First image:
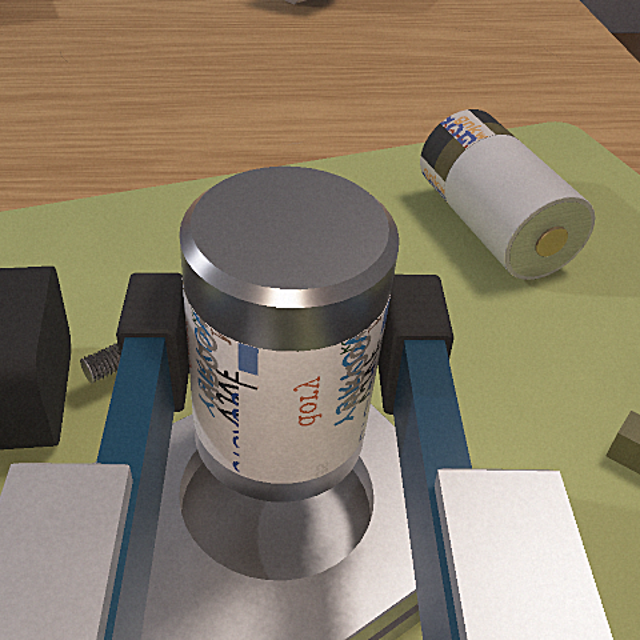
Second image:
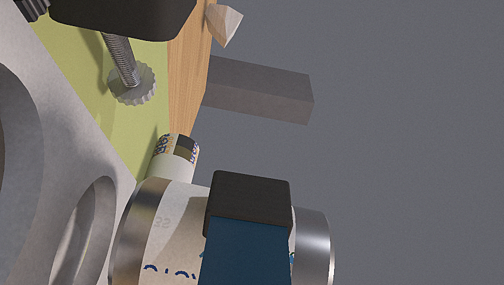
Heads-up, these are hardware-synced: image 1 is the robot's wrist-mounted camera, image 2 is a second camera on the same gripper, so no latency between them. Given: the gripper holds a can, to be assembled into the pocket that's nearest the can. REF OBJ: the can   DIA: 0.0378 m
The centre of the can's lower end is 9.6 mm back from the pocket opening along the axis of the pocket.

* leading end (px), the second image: (131, 233)
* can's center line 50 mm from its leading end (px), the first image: (287, 267)
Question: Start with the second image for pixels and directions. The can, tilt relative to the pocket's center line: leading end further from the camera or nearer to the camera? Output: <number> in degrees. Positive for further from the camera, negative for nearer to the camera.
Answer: 1.2
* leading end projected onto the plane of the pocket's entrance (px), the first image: (277, 459)
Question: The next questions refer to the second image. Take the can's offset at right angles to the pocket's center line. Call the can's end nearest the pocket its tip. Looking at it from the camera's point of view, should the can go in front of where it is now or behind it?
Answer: front
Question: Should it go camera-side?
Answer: Yes.
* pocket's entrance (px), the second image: (88, 249)
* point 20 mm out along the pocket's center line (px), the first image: (278, 434)
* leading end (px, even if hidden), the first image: (278, 433)
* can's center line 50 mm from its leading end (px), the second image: (285, 264)
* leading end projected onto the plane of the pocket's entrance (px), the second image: (100, 228)
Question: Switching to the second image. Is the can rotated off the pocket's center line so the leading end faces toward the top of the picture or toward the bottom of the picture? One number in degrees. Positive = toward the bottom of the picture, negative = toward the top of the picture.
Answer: -2.2
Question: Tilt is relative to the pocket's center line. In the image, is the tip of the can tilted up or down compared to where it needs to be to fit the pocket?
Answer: up
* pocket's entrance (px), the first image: (276, 490)
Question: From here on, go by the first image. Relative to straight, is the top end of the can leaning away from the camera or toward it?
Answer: It leans 2.5 degrees toward the camera.
